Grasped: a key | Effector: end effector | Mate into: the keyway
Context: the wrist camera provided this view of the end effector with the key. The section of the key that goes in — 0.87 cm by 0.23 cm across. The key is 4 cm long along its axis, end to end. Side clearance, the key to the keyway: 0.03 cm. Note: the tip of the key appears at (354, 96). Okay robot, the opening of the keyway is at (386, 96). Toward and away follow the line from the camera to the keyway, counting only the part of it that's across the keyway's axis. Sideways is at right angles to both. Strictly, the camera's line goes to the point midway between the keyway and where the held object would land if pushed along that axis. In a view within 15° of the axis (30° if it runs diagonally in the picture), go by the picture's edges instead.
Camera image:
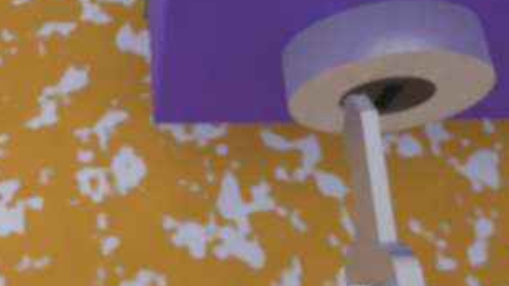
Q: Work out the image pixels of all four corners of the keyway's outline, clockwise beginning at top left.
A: (386, 84), (405, 83), (386, 108), (368, 109)
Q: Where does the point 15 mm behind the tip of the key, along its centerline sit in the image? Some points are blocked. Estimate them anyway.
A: (368, 196)
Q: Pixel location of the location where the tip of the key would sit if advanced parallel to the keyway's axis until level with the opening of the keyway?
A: (349, 71)
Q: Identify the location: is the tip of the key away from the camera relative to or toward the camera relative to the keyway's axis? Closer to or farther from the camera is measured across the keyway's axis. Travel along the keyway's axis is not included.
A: toward
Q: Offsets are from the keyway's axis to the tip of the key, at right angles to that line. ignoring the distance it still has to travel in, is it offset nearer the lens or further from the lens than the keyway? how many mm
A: nearer the lens, 11.6 mm
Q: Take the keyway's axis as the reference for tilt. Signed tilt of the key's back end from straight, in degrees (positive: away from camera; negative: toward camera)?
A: +15°
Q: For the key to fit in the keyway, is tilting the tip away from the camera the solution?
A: Yes
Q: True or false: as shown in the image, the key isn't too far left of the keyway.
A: False
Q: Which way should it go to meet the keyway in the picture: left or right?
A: Right
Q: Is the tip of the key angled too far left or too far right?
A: Too far right
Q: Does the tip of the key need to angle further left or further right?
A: Further left
